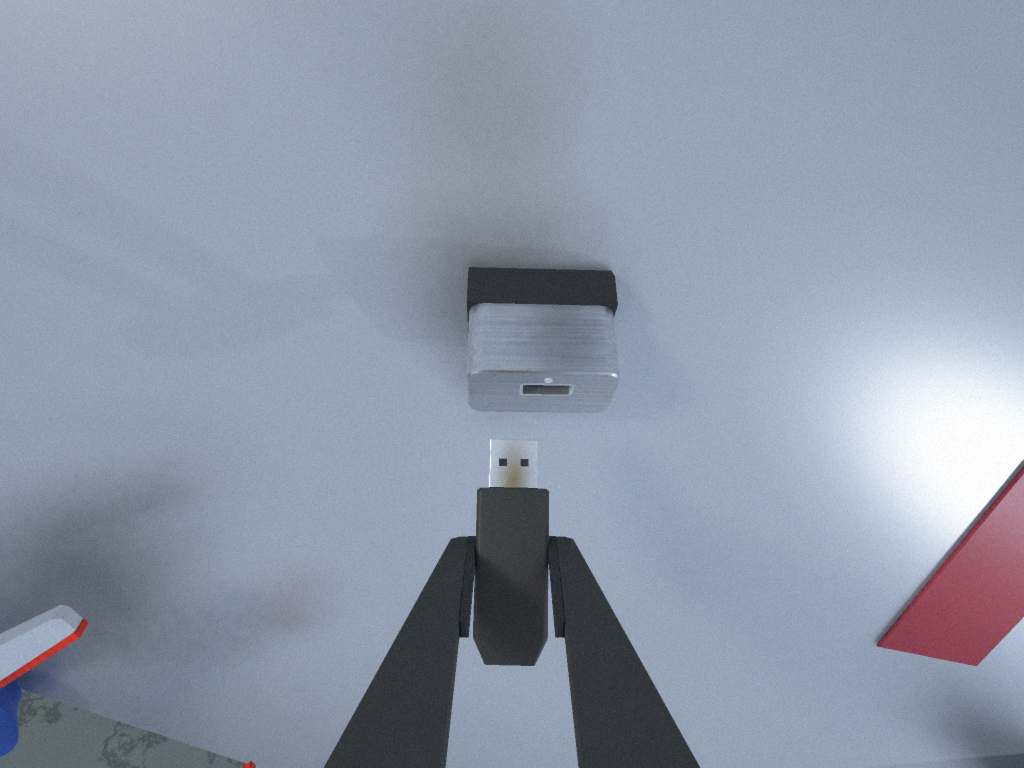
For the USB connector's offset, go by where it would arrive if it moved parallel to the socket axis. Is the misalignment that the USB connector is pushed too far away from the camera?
Yes

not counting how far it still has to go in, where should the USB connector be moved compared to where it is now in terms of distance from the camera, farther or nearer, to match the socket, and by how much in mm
nearer, 1.6 mm

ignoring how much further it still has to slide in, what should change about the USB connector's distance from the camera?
make it closer

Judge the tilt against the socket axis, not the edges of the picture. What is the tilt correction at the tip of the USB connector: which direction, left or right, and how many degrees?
Left, 2°

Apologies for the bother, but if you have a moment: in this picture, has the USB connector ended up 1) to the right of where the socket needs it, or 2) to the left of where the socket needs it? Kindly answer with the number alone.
2

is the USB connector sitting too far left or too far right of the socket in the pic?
too far left

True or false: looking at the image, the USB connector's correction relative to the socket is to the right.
True

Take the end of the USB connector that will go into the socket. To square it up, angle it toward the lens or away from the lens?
Away from the lens

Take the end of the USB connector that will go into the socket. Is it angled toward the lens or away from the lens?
Toward the lens
